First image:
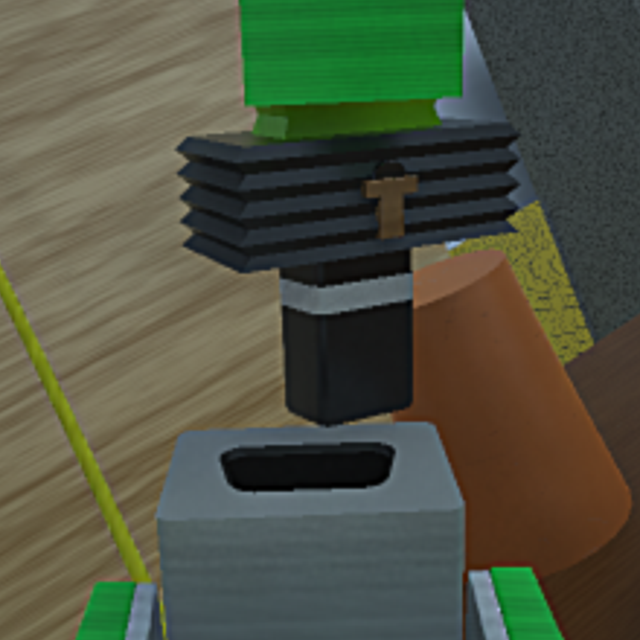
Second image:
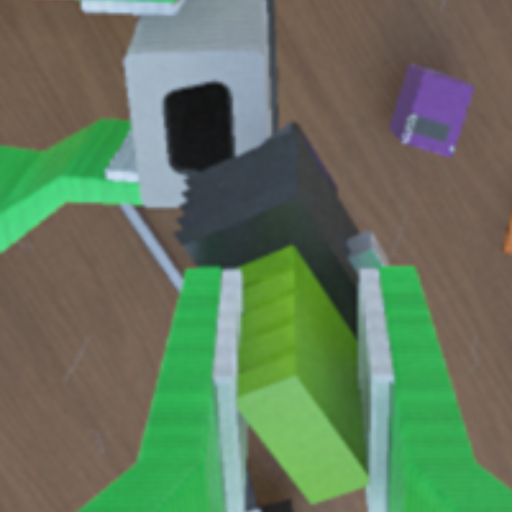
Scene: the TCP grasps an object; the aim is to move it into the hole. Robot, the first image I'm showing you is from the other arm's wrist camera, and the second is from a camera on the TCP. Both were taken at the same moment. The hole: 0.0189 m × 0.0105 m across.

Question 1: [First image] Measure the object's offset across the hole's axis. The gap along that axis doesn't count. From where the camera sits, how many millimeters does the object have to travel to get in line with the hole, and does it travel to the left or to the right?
5.9 mm, to the left
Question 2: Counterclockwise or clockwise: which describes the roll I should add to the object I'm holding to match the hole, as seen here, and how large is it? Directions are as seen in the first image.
Clockwise, 27°.
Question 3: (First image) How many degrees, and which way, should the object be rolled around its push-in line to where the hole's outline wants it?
27° clockwise.
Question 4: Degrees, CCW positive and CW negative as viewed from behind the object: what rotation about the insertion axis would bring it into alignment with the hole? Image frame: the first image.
-27°
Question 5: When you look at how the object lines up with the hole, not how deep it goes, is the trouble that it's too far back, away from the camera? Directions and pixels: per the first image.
Yes
